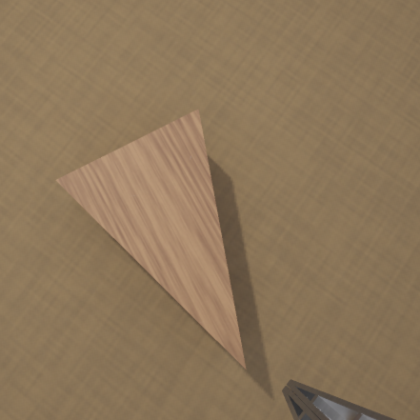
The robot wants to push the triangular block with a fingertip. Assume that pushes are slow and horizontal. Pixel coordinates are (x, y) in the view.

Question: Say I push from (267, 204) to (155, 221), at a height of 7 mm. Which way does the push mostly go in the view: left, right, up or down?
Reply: left

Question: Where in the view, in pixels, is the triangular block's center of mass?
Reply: (163, 218)

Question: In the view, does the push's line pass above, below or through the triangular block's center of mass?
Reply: Through it

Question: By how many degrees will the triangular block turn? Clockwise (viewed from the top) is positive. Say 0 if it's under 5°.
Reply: 0
